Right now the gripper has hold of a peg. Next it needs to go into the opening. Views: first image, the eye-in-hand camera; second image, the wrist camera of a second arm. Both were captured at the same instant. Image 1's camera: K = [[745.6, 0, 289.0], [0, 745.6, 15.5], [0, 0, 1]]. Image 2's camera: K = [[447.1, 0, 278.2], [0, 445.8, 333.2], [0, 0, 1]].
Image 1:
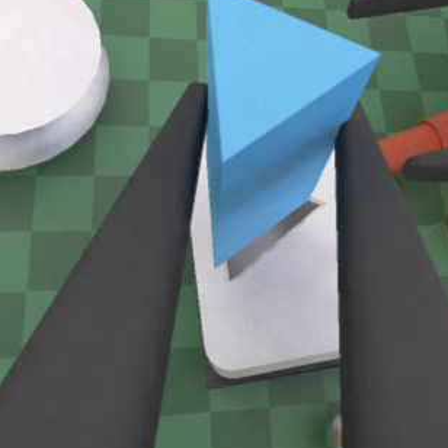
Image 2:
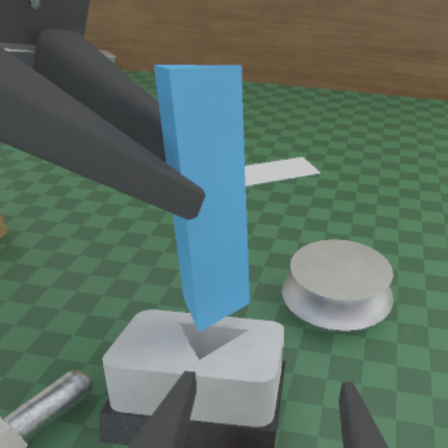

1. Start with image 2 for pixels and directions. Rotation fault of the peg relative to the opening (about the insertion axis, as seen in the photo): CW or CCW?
CW
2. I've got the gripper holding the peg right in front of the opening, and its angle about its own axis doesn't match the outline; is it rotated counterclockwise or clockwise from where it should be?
It's rotated 3.1° clockwise from where it should be.
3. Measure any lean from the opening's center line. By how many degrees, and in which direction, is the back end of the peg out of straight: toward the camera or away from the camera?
1.9°, toward the camera
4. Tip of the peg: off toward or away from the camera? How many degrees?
Away, 1.9°
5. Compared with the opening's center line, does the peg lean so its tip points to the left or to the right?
right
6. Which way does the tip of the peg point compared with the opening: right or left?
Right
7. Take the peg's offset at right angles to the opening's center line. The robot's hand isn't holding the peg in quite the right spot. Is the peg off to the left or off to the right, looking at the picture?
It's off to the right.
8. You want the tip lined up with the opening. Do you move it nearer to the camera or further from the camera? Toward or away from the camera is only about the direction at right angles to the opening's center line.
nearer
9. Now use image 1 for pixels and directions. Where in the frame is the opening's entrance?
[254, 215]
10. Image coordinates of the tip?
[243, 205]
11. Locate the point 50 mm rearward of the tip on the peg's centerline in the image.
[254, 148]
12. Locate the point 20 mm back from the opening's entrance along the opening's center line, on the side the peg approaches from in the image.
[255, 194]
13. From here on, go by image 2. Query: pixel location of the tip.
[210, 310]
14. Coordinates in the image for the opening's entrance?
[209, 334]
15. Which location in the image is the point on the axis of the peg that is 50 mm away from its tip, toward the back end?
[200, 200]
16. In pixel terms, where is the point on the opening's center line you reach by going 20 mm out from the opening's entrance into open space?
[208, 295]
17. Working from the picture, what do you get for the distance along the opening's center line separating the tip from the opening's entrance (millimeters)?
11.1 mm
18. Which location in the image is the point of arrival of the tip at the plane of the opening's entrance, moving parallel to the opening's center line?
[211, 331]
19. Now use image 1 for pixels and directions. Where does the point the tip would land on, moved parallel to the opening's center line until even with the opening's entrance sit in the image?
[243, 216]
